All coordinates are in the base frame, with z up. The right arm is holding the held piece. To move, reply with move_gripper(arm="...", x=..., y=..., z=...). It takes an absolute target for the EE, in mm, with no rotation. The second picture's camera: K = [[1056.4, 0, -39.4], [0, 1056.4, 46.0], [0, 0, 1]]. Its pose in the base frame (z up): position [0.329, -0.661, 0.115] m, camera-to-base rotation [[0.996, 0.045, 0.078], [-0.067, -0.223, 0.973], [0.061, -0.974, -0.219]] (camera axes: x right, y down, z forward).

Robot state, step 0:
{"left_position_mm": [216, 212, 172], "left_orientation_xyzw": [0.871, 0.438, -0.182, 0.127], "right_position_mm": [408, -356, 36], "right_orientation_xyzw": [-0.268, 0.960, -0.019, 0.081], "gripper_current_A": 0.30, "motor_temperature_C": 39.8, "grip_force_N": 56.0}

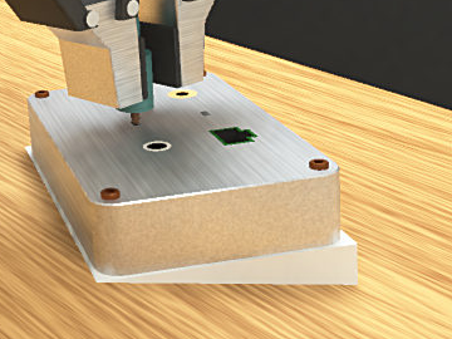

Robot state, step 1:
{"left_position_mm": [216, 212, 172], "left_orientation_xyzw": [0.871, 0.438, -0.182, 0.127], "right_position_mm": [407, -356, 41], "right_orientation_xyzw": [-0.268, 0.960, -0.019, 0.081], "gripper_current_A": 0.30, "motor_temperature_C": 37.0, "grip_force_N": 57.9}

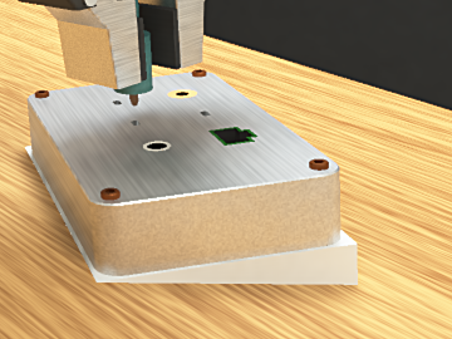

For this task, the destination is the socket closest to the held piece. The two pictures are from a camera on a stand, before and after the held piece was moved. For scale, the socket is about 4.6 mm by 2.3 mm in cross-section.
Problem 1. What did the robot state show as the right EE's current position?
[407, -356, 41]

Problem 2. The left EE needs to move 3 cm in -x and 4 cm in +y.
move_gripper(arm="left", x=186, y=252, z=172)
